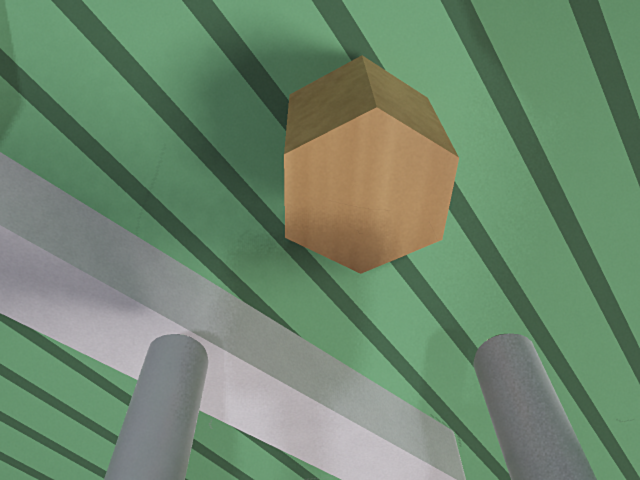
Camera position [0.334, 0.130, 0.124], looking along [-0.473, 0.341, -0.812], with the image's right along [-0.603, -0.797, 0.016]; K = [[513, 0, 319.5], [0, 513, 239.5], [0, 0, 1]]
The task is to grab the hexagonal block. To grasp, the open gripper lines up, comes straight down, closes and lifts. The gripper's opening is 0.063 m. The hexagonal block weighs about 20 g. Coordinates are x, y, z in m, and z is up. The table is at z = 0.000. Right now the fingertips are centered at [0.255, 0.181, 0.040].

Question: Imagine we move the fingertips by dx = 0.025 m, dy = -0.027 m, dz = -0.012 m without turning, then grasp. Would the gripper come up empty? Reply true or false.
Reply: false

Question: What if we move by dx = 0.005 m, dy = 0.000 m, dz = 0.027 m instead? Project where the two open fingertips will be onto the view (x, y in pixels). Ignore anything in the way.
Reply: [168, 446] and [497, 444]

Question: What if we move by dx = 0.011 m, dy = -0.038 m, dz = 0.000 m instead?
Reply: [309, 242] and [618, 243]

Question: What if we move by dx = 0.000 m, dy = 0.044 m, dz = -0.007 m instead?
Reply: [97, 400] and [324, 399]
